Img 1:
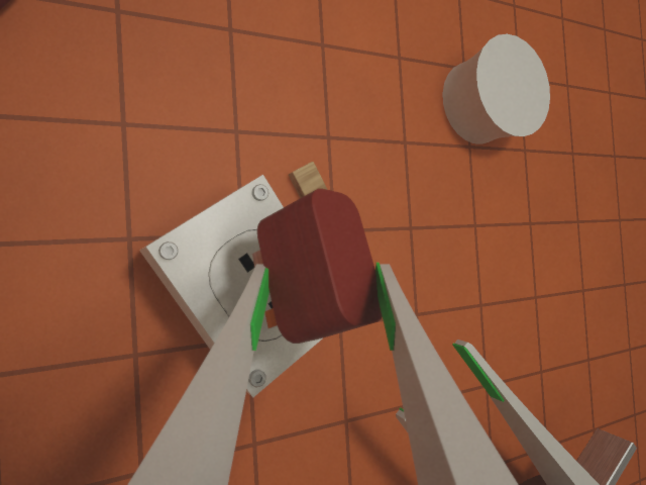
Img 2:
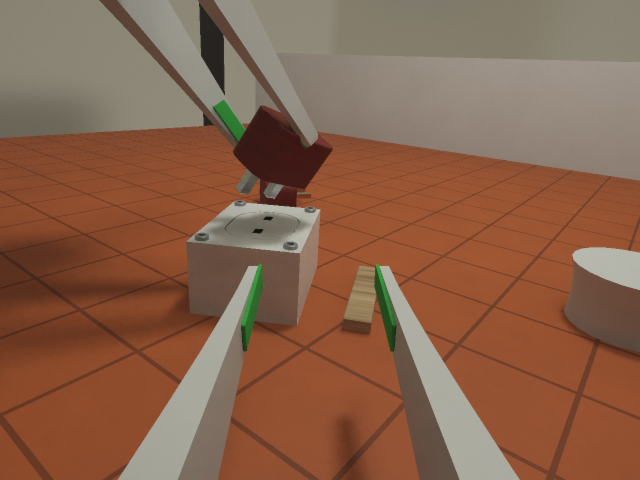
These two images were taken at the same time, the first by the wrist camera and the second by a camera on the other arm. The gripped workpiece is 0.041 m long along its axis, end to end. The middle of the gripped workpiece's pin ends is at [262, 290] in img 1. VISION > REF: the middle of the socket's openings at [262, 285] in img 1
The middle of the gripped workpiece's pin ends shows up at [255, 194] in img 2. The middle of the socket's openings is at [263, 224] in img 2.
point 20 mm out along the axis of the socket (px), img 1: [279, 287]
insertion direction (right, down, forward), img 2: [-0.06, 0.93, 0.36]
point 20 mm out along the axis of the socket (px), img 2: [263, 187]
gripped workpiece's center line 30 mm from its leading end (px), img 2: [286, 146]
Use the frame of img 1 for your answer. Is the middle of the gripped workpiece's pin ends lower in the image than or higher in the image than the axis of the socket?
lower
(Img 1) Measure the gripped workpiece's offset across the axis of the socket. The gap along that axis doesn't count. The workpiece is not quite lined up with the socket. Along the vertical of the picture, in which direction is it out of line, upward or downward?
Downward
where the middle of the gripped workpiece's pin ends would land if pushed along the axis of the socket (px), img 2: [255, 222]
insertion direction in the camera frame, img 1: [-0.44, 0.05, 0.90]
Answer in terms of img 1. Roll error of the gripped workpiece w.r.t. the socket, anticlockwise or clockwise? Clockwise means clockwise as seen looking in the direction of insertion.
clockwise
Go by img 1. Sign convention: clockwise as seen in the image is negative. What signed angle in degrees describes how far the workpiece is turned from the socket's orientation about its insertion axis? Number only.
-30
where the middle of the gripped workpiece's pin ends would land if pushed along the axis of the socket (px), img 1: [250, 288]
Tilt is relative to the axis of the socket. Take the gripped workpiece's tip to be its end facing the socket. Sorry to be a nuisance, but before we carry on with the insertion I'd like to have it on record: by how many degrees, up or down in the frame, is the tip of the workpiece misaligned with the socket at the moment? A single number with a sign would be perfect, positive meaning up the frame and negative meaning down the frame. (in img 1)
-22°
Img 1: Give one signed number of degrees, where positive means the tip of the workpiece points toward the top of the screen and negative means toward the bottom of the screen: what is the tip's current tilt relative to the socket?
-22
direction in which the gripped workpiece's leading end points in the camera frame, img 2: [-0.57, 0.75, 0.34]
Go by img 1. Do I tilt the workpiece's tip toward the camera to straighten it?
No.
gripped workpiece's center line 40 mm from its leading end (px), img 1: [347, 255]
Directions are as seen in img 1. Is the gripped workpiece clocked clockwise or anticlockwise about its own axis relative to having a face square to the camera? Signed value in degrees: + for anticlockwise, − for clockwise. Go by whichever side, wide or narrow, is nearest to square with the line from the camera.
-14
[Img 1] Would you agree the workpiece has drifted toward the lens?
Yes
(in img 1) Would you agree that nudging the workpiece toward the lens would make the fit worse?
Yes
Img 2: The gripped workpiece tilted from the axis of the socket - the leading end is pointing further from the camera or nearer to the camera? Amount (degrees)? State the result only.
further, 8°
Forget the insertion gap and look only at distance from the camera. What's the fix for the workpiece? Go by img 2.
Move it toward the camera.
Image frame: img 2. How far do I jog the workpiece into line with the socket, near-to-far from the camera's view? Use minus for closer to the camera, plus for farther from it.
-2.8 mm
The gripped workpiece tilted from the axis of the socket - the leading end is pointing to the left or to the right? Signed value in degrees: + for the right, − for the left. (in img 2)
-31
